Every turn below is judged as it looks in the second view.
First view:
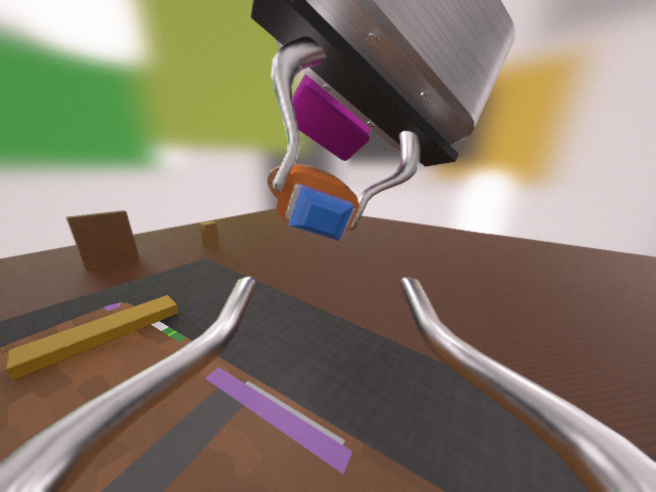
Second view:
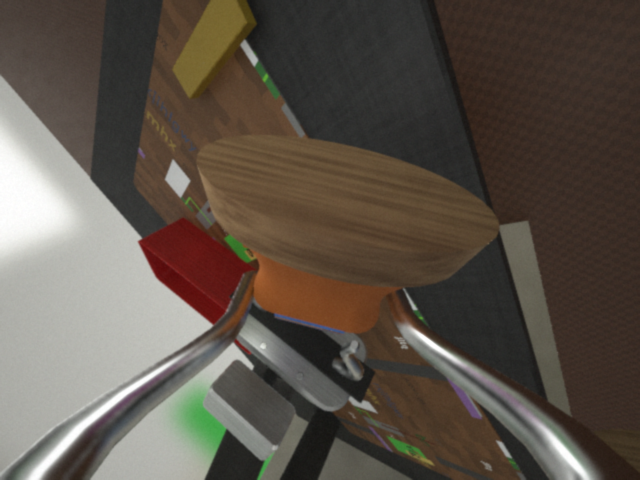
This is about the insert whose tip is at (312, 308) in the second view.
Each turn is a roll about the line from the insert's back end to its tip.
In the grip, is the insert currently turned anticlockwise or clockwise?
clockwise
